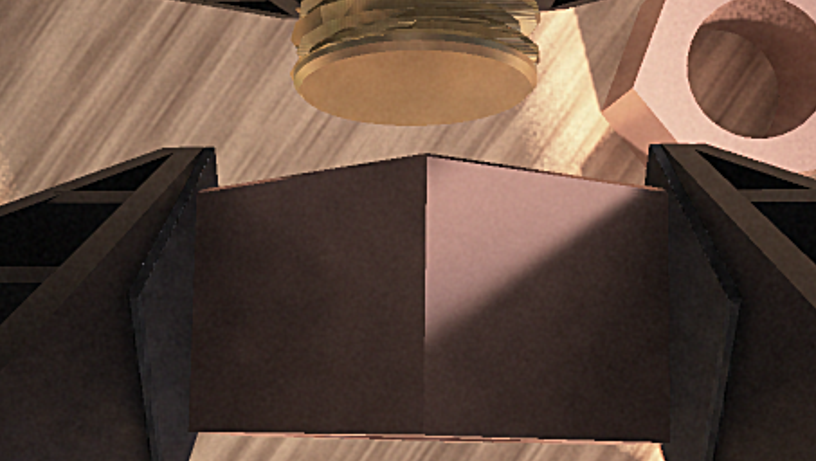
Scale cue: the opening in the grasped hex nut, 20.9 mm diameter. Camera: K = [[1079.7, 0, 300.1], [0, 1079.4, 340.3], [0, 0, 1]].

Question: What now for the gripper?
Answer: Shift the grasped hex nut 1.1 mm to the left and 1.5 mm away from the viewer. Then guide it straight on.

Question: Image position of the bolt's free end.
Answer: (414, 92)

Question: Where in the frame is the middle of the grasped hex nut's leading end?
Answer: (426, 217)

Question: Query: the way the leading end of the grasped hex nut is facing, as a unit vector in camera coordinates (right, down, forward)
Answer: [0.02, -0.99, 0.10]

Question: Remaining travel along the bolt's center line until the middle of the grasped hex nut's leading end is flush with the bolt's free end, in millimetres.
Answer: 10.4 mm

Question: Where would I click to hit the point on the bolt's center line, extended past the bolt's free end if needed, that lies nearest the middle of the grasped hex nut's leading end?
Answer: (412, 221)

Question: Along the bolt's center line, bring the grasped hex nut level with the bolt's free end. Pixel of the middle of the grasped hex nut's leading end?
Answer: (428, 85)
